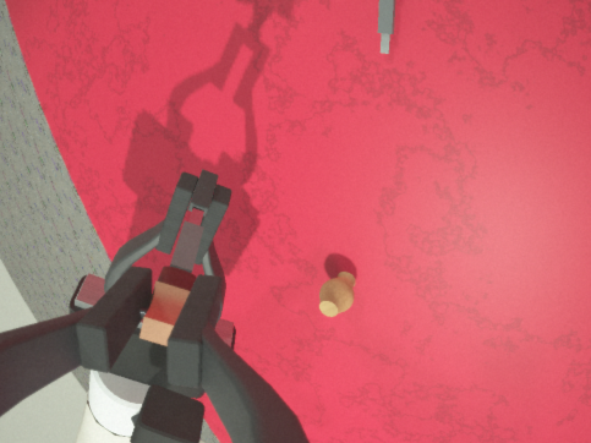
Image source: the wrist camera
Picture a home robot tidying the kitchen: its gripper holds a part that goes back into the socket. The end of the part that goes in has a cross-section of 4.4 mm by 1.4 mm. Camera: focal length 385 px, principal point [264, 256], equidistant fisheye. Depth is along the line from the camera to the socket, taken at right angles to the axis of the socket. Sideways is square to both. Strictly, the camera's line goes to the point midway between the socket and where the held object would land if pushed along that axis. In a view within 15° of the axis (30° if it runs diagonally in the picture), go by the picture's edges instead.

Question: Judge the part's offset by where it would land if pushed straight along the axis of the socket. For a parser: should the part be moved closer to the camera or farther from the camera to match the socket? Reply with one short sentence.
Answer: It should be moved farther from the camera.

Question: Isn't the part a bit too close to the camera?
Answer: Yes
